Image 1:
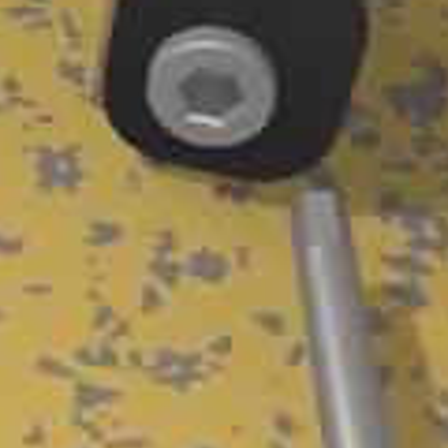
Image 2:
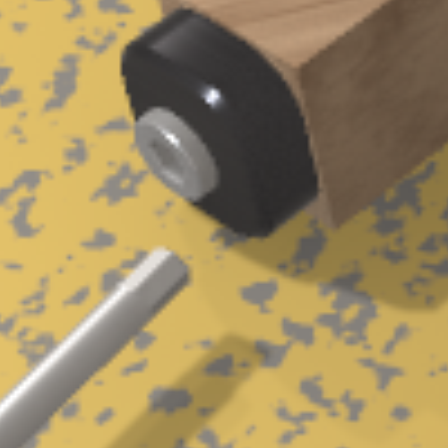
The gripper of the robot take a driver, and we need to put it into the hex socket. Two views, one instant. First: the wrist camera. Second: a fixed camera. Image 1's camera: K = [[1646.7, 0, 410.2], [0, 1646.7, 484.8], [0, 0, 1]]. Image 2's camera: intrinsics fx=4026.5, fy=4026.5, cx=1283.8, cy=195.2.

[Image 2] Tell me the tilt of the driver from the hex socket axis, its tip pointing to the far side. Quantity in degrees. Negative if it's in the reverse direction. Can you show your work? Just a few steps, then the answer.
If it were straight, the driver would be seen about 69° from end-on
It's seen about 64° from end-on
Its rear end leans 69 - 64 = 5° to the near side, so its tip points to the far side
=> 5
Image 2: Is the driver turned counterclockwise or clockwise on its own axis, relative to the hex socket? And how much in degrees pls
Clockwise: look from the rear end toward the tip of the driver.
Counterclockwise, 16°
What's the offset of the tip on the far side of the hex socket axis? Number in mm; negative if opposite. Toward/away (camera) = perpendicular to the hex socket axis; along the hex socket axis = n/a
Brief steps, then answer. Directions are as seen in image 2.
Image 2: tip at (175, 263), hex socket at (166, 161)
Image 1: tip at (317, 208), hex socket at (211, 97)
Let g be the gap along the axis, d the offset away from image 2's camera, and s the offset downward in image 2
s ≈ 13.6 mm
In image 2 it looks 8.8 mm out along the axis: 0.93 g + 0.37 d = 8.8
In image 1 it looks 14.3 mm across the axis (right is positive): -0.74 d + 0.67 s = 14.3
Solving: g = 12.3 mm, d = -7.0 mm
=> -7.0
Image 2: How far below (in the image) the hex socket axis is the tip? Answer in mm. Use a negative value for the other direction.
13.6
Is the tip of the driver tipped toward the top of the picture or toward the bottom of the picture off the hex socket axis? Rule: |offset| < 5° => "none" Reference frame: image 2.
Up
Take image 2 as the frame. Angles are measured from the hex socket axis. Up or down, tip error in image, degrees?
Up 6°
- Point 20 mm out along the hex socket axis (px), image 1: (201, 200)
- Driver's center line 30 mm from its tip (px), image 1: (347, 387)
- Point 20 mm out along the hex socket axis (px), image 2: (70, 233)
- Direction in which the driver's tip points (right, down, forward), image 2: [0.49, -0.63, 0.60]
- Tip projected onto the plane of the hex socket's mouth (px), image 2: (233, 218)
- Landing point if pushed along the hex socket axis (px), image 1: (318, 146)
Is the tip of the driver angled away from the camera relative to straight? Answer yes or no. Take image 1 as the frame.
no
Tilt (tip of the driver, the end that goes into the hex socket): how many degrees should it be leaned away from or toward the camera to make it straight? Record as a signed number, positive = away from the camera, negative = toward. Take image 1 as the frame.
2°
